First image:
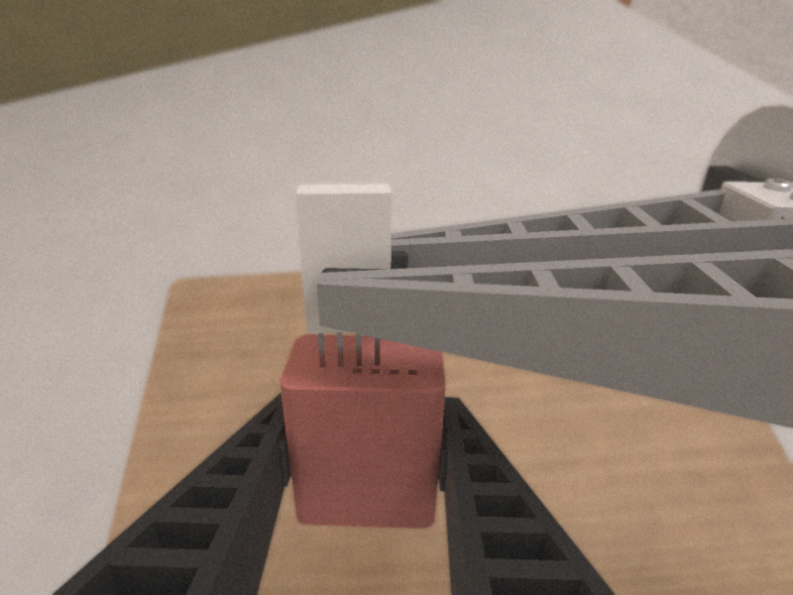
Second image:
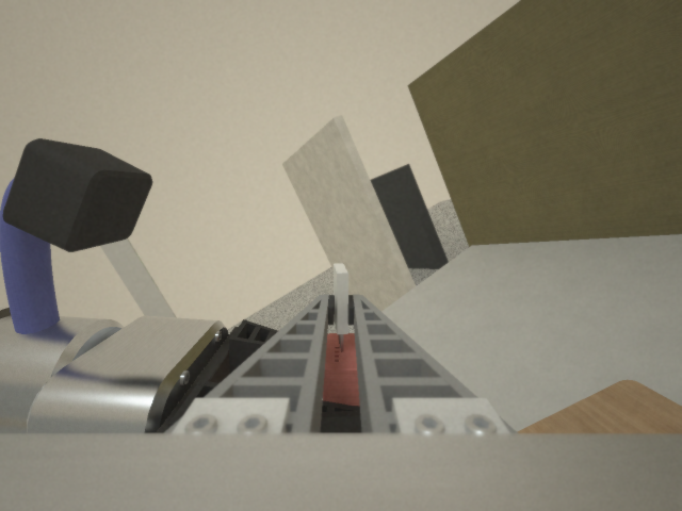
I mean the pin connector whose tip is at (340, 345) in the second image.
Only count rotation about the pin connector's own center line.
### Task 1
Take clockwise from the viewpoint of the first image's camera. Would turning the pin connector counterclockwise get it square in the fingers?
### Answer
No
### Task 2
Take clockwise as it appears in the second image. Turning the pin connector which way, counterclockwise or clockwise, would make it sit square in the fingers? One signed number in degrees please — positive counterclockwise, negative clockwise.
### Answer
-6
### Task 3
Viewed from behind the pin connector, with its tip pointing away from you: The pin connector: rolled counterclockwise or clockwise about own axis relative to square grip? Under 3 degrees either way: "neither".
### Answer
Counterclockwise
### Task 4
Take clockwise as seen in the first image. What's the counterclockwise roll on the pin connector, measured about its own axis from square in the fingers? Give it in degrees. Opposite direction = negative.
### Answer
6
